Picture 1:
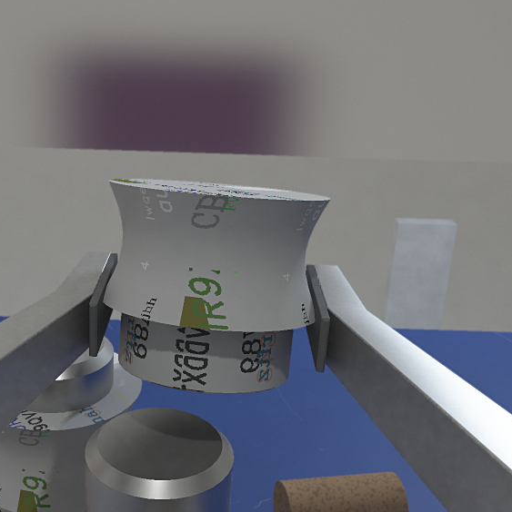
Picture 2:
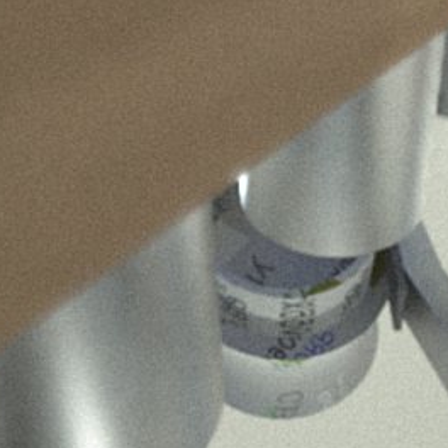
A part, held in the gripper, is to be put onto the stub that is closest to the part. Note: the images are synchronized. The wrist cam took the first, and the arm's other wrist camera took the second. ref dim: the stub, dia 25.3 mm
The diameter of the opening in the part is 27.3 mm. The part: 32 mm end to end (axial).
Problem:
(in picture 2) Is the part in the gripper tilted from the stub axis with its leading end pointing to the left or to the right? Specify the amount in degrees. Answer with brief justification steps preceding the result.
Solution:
Leading end at (284, 217)
30 mm back along its center line: (280, 319)
If it were straight, that would be at (285, 346)
The difference has a component of 6.4 px to the left
At about 5.33 px/mm, that's 6.4 / 5.33 = 1.2 mm
Its tail end leans asin(1.2 / 30) = 2° that way, so its leading end points to the right
So: right, 2°

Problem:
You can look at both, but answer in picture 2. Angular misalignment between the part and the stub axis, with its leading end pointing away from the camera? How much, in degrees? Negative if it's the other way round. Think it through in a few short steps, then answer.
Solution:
Leading end at (284, 217)
30 mm back along its center line: (280, 319)
If it were straight, that would be at (285, 346)
The difference has a component of 24.4 px further from the camera
At about 4.05 px/mm, that's 24.4 / 4.05 = 6.0 mm
Its tail end leans asin(6.0 / 30) = 12° that way, so its leading end points nearer to the camera
So: -12

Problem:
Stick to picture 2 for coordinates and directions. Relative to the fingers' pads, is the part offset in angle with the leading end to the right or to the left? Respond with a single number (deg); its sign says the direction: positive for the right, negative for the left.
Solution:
+2

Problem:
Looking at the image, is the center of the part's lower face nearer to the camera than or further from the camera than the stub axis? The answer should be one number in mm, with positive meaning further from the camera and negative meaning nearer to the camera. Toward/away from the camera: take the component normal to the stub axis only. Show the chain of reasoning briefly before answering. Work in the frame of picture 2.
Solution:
Picture 2: leading end at (284, 217), stub at (331, 207)
Picture 1: leading end at (202, 366), stub at (159, 441)
Let g be the gap along the axis, d the offset away from picture 2's camera, and s the offset to the right in picture 2
s ≈ -7.0 mm
In picture 2 it looks 2.0 mm out along the axis: 0.8 g - 0.6 d - 0.03 s = 2.0
In picture 1 it looks 13.2 mm out along the axis: 0.83 g + 0.56 d + 0.01 s = 13.2
Solving: g = 9.5 mm, d = 9.7 mm
So: +9.7

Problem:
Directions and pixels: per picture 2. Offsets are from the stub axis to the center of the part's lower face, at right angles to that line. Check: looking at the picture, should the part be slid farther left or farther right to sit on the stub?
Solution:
Farther right

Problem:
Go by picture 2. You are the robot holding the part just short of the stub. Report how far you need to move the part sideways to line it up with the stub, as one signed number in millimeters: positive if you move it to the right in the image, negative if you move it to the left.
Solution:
+7.0 mm

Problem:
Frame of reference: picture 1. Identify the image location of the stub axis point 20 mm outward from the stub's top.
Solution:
(163, 334)

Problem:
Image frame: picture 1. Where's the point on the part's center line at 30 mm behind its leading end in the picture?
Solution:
(217, 197)

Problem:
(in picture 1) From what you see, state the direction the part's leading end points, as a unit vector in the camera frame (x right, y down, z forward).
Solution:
[-0.08, 0.99, 0.13]

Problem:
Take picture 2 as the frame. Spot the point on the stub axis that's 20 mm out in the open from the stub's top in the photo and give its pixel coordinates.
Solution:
(327, 308)

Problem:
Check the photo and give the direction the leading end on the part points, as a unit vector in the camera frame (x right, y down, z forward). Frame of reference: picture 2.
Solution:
[0.02, -0.71, -0.70]

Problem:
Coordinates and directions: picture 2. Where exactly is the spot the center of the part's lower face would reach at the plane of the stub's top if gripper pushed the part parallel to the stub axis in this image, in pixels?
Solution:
(284, 168)

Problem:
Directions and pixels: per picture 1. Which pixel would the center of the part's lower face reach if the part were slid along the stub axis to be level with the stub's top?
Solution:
(200, 412)

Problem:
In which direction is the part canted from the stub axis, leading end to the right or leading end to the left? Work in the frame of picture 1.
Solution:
left
